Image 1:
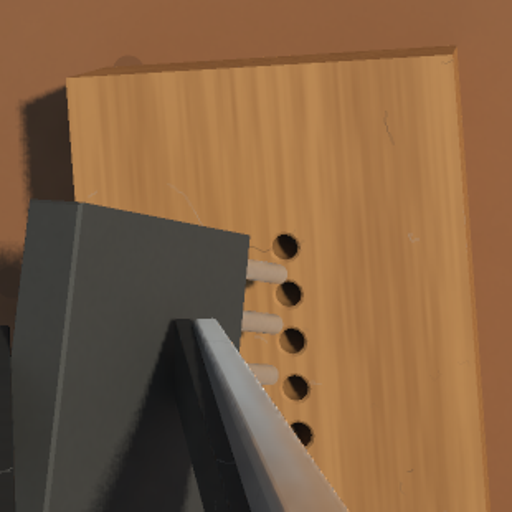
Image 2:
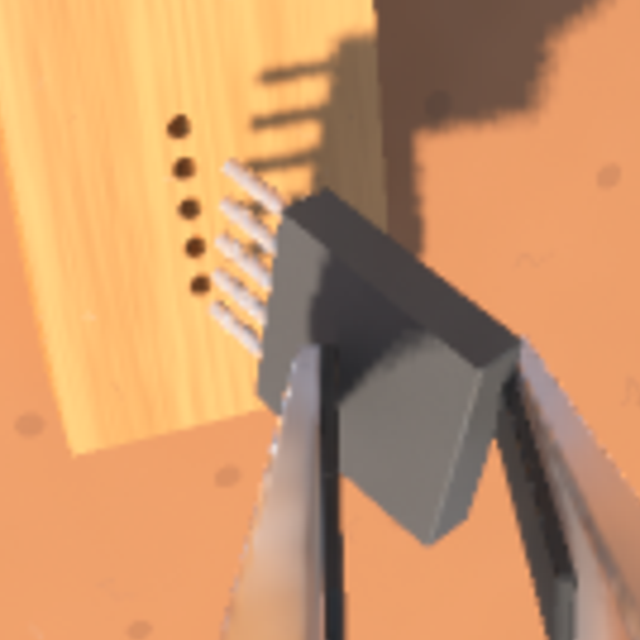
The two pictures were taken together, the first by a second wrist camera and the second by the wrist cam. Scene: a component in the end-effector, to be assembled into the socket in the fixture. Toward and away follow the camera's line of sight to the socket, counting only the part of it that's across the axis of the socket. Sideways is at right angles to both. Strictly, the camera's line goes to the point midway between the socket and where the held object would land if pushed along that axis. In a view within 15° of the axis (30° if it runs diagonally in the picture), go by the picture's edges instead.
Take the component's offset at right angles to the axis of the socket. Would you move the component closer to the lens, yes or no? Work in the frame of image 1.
Yes

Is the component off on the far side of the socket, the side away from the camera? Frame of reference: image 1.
Yes

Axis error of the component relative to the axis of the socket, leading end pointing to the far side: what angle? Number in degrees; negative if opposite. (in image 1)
+2

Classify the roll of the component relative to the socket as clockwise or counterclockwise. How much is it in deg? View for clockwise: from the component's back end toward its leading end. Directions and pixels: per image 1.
clockwise, 4°

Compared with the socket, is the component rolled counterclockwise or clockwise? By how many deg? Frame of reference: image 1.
clockwise, 4°
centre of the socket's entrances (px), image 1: (291, 341)
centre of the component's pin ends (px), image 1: (270, 375)
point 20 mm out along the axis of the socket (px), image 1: (264, 391)
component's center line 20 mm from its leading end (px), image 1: (152, 365)
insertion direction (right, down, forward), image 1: [0.28, -0.03, 0.96]
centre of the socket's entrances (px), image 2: (191, 209)
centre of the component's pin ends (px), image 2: (222, 238)
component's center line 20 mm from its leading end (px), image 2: (352, 350)
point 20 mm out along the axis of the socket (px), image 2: (240, 300)
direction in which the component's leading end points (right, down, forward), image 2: [-0.70, -0.49, 0.53]
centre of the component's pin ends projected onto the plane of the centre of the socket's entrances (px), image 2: (199, 198)
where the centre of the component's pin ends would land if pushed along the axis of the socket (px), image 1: (282, 352)
